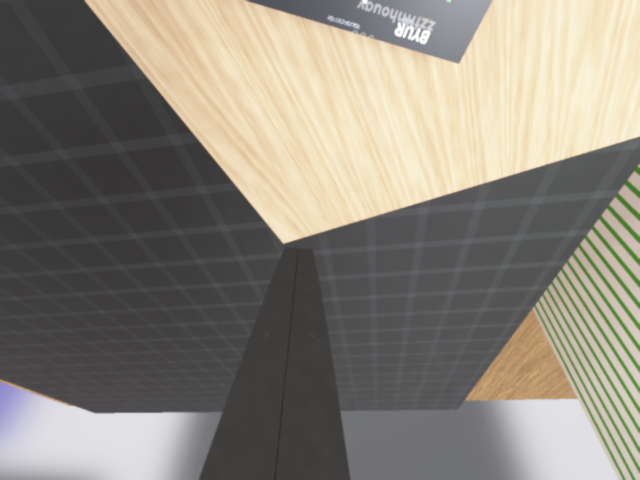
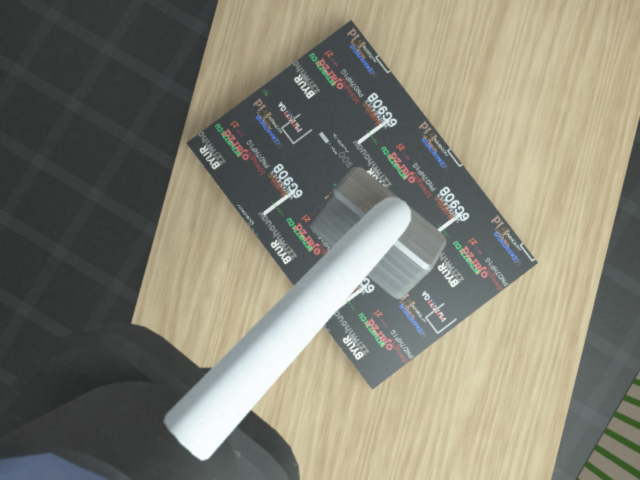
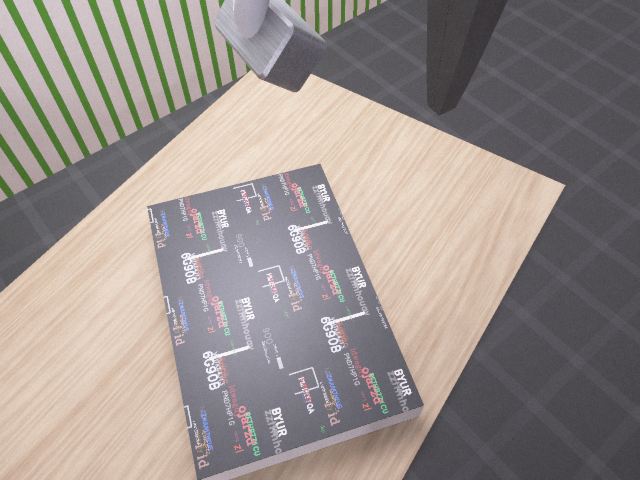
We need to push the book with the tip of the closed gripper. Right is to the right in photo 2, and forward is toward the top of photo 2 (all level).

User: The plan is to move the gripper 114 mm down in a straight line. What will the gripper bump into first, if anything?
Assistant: Nothing
